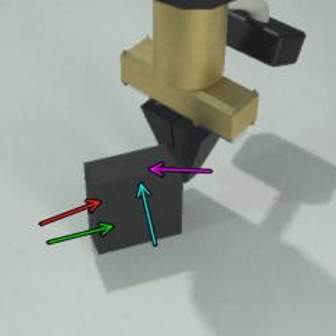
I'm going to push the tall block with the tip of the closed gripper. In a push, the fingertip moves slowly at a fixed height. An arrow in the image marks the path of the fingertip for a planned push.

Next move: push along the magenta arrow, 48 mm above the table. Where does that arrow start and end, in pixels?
From (210, 171) to (151, 169)

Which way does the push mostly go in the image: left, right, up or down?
left

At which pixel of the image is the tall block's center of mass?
(134, 199)

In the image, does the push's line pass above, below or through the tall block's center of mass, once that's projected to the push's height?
Above it

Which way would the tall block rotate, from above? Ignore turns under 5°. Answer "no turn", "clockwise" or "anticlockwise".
anticlockwise
